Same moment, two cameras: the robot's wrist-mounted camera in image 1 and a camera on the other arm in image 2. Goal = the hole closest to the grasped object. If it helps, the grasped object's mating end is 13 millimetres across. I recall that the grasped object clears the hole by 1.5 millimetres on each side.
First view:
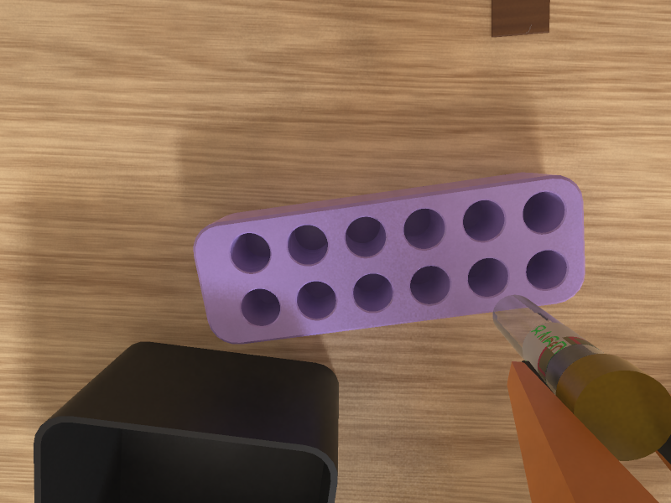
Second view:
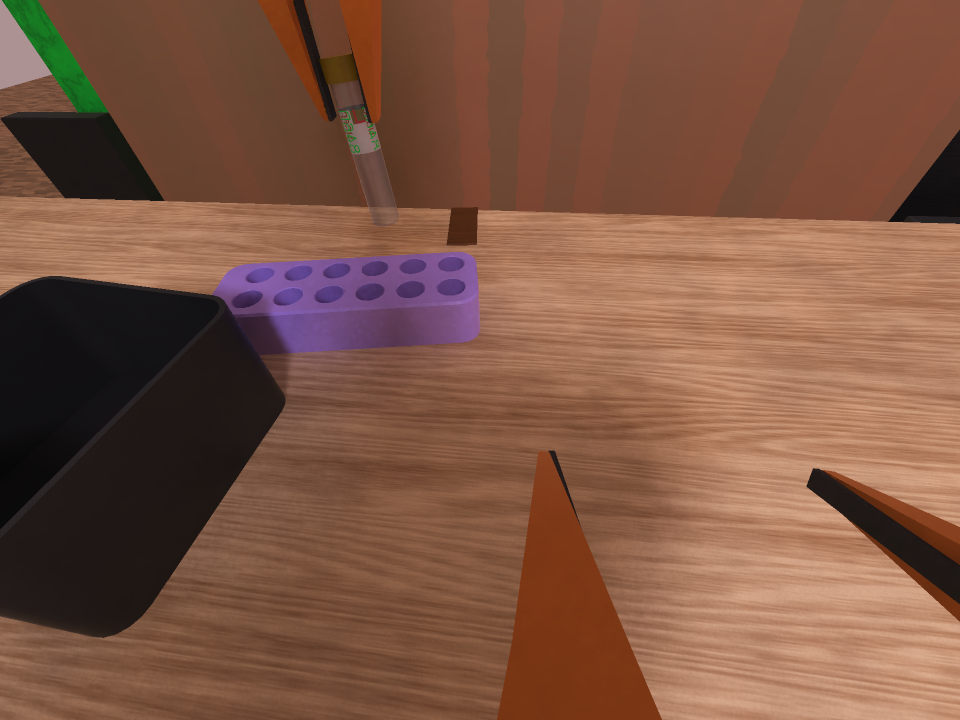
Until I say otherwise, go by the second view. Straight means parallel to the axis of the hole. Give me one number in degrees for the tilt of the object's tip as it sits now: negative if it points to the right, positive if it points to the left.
-4°
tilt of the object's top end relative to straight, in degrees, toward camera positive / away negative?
-7°
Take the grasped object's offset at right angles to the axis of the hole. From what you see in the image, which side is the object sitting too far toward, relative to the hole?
The left
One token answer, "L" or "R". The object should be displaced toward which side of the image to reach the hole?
R
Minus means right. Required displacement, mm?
-5.1 mm
